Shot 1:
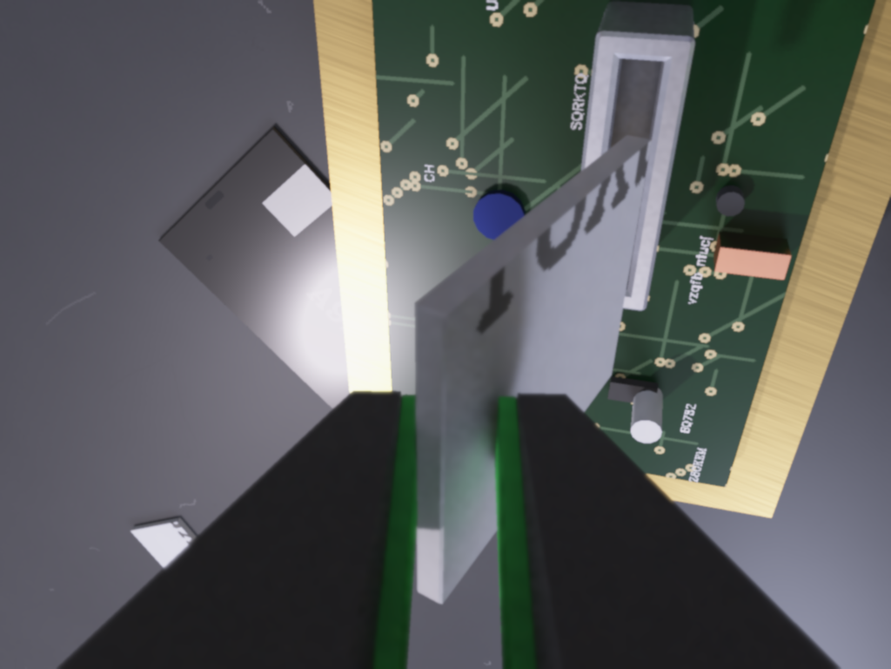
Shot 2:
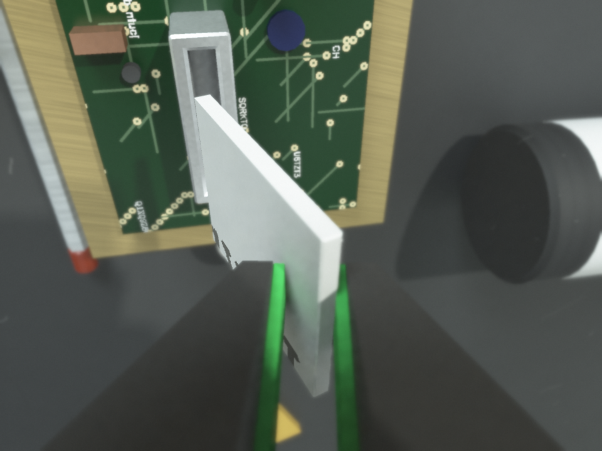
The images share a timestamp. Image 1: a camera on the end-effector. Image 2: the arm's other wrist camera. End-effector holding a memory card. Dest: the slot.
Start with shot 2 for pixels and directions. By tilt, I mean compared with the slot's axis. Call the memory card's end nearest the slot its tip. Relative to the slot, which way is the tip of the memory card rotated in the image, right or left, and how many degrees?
Left, 18 degrees
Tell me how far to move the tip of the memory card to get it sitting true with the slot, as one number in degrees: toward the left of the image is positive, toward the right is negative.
-18°
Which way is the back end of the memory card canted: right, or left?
It's canted right.
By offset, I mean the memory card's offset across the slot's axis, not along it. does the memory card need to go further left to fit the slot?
no
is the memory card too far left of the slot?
yes
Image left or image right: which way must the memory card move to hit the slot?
Image right
